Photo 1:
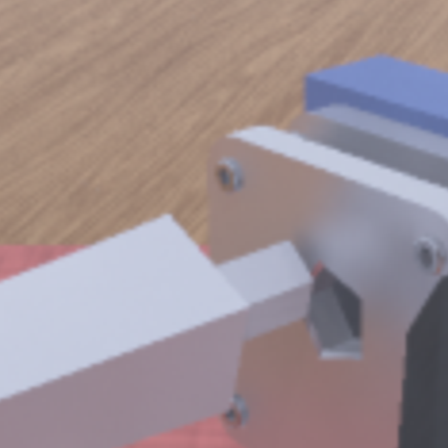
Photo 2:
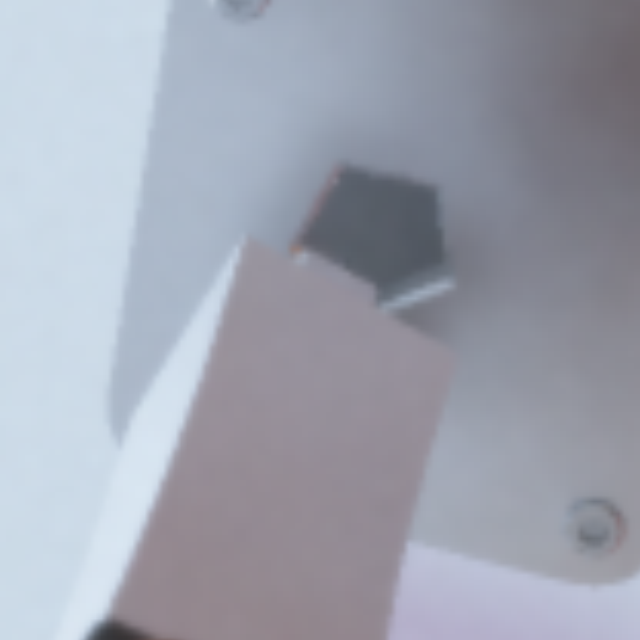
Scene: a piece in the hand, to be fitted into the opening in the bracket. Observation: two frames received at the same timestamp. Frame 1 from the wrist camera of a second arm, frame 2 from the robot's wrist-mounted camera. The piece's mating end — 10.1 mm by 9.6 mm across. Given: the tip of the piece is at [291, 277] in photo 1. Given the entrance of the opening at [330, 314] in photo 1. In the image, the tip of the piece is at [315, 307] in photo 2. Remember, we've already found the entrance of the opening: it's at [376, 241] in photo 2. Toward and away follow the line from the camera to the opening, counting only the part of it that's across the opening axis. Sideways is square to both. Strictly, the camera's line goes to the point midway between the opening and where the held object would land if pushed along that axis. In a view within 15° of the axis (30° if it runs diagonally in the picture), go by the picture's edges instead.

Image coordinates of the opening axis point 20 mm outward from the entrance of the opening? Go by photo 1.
[206, 364]
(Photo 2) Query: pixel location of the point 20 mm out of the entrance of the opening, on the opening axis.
[332, 323]
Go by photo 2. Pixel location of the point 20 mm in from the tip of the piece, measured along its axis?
[279, 425]
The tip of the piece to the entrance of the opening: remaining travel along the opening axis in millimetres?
1.1 mm
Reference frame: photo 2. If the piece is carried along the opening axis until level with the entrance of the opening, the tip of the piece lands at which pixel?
[318, 303]
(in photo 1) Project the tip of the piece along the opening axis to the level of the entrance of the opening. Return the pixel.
[298, 274]
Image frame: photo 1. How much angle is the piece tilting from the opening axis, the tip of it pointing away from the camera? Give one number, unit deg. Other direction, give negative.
-7
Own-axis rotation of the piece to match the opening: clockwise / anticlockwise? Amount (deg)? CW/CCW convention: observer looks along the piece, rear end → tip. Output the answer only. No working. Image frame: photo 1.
anticlockwise, 20 deg
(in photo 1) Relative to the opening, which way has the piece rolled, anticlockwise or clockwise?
clockwise
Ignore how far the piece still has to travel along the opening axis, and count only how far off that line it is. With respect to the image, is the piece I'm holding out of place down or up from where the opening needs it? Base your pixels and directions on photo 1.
up
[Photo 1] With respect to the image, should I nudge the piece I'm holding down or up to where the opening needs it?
down
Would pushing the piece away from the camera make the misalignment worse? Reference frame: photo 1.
Yes
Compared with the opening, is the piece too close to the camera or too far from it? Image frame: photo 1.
Too far
